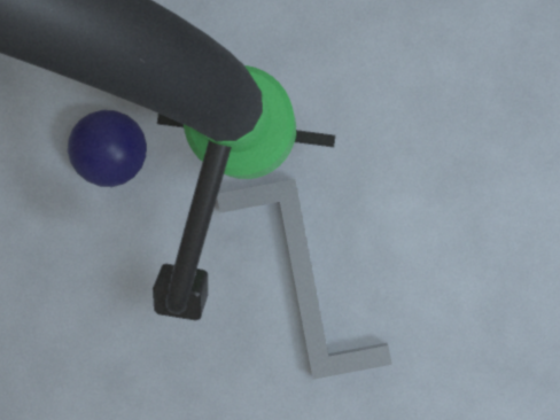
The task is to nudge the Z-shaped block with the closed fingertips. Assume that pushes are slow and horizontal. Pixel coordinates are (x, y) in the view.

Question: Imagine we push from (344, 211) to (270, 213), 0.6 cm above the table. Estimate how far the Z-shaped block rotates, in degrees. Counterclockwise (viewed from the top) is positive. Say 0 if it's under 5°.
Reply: 18
